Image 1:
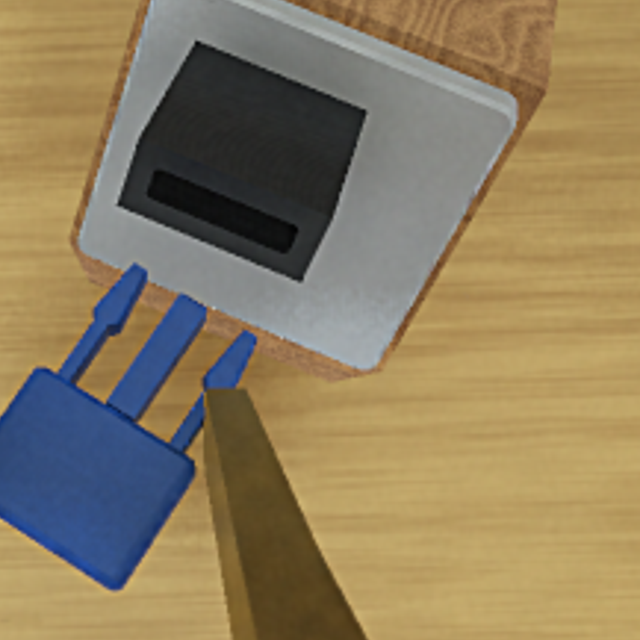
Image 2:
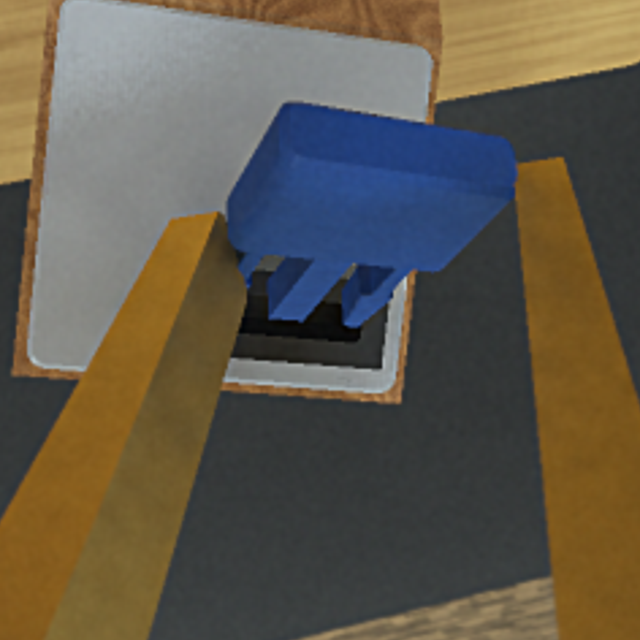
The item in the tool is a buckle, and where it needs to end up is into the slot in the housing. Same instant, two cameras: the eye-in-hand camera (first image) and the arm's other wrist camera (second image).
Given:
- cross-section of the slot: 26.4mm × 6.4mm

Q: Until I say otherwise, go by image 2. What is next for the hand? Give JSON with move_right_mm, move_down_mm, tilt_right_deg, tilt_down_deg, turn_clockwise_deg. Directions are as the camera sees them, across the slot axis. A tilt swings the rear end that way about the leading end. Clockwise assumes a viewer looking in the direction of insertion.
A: {"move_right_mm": 1.4, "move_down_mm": 4.8, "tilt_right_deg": -14, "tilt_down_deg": 29, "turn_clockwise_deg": 2}
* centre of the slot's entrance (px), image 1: (221, 211)
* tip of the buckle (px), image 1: (194, 305)
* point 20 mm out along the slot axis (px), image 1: (191, 279)
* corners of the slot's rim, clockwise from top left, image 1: (155, 166), (300, 227), (287, 256), (144, 196)
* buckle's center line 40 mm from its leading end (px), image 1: (53, 512)
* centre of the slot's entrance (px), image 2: (282, 317)
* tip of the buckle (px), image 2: (284, 302)
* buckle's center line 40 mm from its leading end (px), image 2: (390, 167)
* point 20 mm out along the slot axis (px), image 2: (294, 335)
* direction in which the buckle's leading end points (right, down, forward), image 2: [-0.43, 0.42, 0.80]
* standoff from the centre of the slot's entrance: 20.1 mm
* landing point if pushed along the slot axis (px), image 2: (273, 288)
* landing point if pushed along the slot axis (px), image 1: (224, 236)
